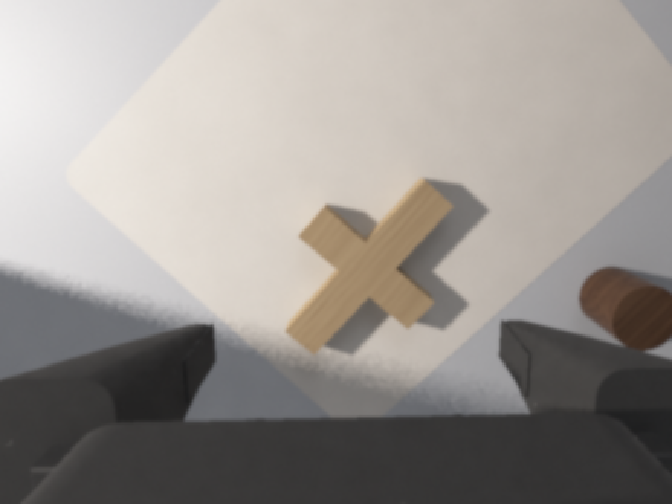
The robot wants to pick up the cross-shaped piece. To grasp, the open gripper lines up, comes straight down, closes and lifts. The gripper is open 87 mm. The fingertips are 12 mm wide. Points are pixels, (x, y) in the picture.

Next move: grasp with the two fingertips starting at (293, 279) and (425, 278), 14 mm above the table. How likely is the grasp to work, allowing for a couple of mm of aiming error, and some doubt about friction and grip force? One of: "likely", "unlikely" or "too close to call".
too close to call
